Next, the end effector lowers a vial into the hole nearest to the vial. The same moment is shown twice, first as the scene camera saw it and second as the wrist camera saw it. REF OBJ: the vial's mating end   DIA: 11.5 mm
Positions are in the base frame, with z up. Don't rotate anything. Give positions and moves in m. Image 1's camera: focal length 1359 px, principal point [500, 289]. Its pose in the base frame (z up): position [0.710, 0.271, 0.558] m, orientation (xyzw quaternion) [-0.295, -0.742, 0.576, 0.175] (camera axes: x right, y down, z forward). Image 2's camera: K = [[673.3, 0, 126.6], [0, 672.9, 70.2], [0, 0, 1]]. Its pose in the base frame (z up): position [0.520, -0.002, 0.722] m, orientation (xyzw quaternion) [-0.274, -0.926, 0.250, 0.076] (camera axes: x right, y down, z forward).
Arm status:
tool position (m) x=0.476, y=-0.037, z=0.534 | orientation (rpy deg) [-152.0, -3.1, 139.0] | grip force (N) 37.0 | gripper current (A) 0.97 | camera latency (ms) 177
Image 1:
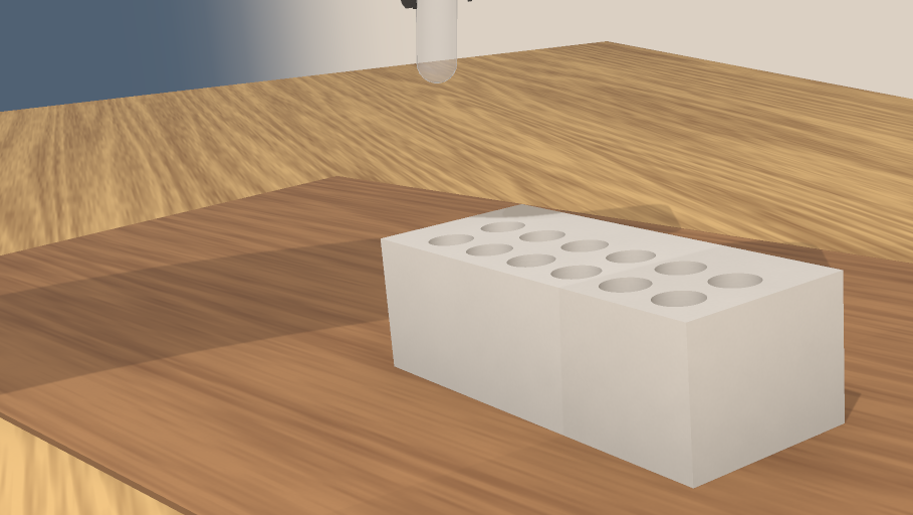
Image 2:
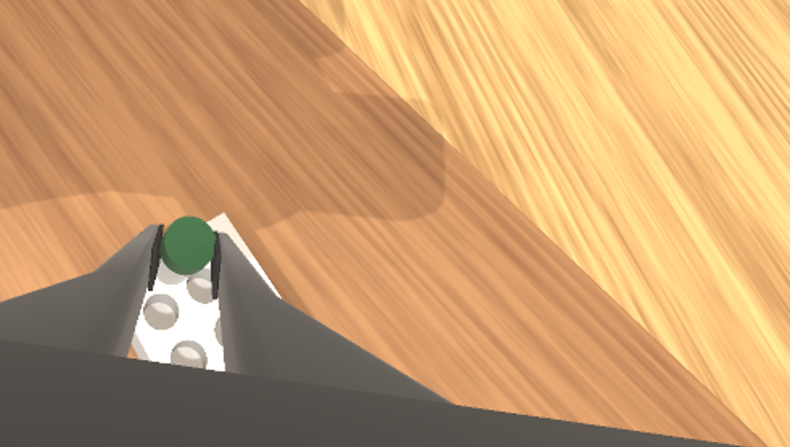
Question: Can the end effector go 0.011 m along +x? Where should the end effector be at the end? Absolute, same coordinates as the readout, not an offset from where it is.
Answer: x=0.487, y=-0.037, z=0.534
